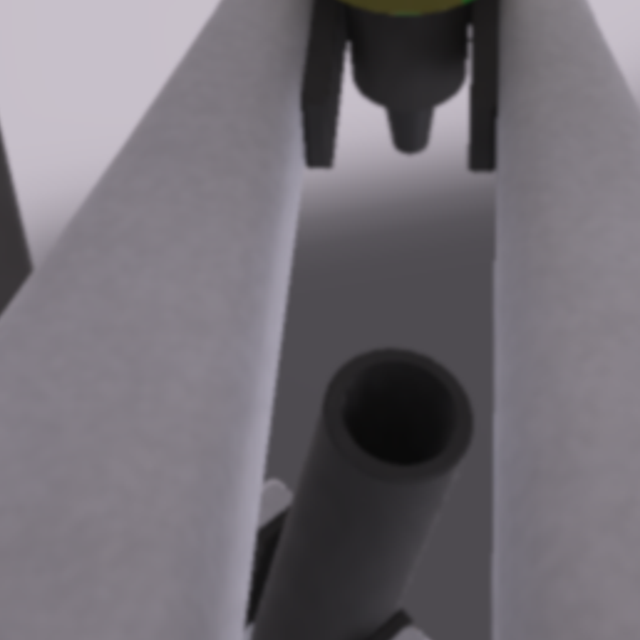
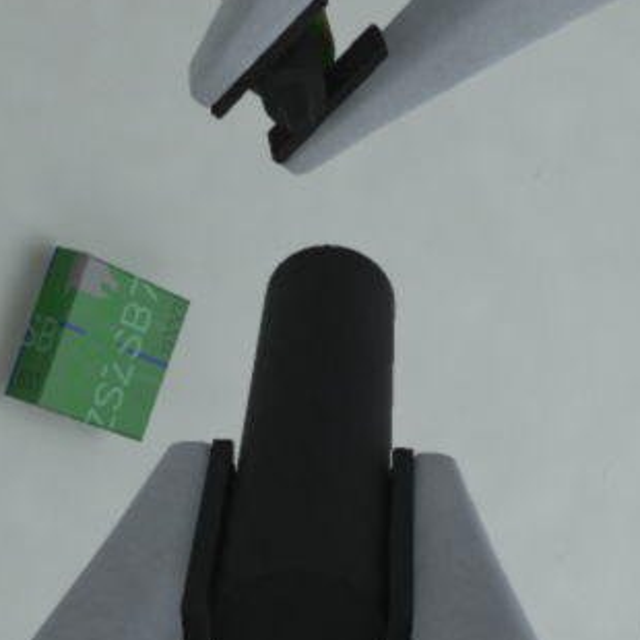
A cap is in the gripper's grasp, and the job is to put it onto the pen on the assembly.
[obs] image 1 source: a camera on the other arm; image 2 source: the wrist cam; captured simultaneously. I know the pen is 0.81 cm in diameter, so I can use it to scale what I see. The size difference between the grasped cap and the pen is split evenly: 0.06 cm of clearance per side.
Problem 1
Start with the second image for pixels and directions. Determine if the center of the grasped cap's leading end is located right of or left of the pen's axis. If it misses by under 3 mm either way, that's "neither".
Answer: neither
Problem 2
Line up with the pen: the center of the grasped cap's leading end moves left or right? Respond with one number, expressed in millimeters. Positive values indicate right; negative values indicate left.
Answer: +1.1
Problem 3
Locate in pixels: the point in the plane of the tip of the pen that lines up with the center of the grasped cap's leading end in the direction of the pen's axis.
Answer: (290, 125)
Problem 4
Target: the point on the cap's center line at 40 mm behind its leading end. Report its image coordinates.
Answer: (302, 597)
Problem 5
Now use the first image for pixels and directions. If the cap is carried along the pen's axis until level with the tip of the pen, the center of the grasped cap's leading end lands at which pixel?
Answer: (392, 135)
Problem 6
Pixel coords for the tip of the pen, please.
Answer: (410, 141)
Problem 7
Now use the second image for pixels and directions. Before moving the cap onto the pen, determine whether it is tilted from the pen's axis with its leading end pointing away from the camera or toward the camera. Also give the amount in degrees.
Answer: away, 9°
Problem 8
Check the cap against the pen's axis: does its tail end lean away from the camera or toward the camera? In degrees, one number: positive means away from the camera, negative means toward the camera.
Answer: -9
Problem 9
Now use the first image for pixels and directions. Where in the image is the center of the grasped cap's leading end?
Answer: (399, 412)
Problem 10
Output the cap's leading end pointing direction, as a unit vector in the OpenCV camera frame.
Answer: [0.24, -0.70, -0.67]
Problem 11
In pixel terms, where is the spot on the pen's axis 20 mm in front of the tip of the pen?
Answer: (413, 329)
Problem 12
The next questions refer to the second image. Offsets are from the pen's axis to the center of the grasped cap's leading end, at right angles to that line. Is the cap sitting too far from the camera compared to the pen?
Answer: No
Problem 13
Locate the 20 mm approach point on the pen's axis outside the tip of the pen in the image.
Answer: (327, 235)
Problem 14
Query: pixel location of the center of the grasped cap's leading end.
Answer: (330, 301)
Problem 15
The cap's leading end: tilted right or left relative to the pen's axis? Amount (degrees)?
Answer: right, 9°
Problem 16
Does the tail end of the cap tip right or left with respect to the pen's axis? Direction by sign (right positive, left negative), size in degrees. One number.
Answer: -9
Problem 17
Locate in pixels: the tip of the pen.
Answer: (301, 129)
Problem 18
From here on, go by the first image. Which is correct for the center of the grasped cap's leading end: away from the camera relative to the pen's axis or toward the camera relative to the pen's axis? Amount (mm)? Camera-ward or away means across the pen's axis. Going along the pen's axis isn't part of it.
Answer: away, 0.6 mm
